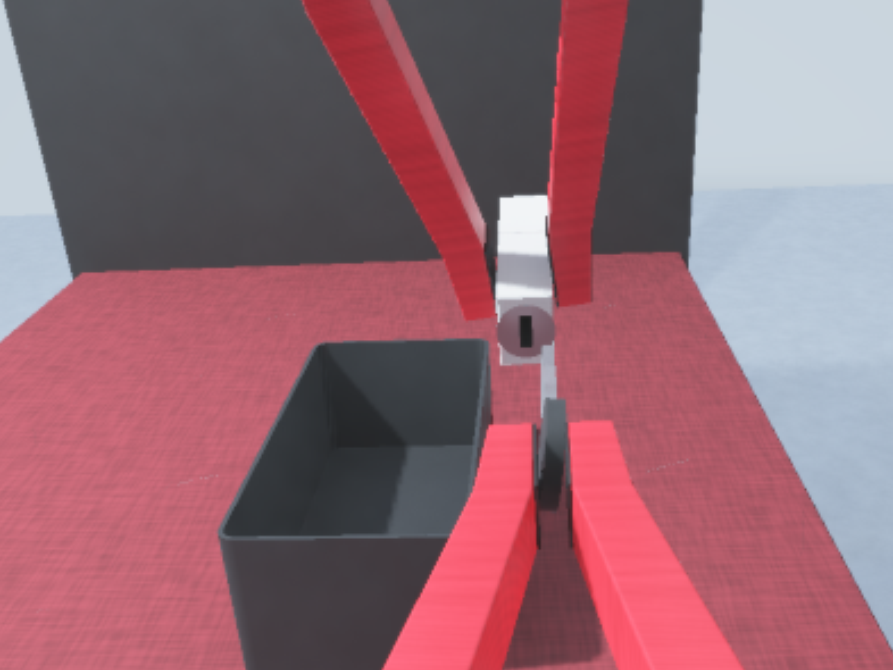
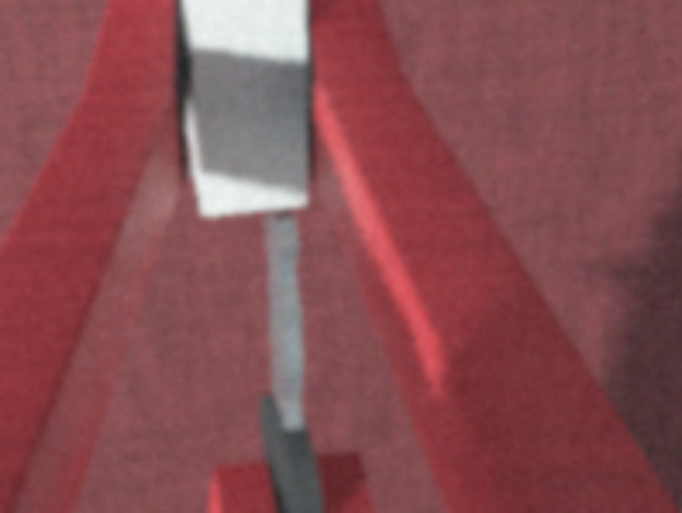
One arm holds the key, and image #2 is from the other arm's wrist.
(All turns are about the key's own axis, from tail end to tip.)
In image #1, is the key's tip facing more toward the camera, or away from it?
Away
